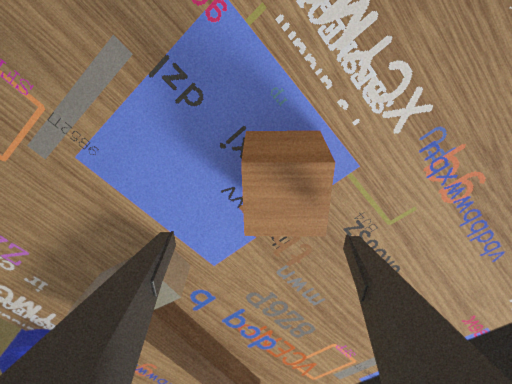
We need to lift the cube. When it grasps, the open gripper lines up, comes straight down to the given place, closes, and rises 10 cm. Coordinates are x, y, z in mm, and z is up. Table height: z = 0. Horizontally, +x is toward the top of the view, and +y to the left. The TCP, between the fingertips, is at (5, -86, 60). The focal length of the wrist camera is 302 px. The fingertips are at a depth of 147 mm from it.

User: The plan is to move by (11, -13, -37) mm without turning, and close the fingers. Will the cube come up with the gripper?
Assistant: Yes

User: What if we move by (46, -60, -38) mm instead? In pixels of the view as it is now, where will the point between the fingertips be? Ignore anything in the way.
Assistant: (377, 123)

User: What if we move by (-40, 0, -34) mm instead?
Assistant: (259, 254)

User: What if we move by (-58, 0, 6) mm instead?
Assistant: (258, 326)

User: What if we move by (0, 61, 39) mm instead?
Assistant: (97, 304)

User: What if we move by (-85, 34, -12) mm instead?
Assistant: (207, 327)

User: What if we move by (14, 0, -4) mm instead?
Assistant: (259, 210)

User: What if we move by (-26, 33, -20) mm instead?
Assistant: (204, 250)

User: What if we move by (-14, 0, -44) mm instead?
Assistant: (260, 212)
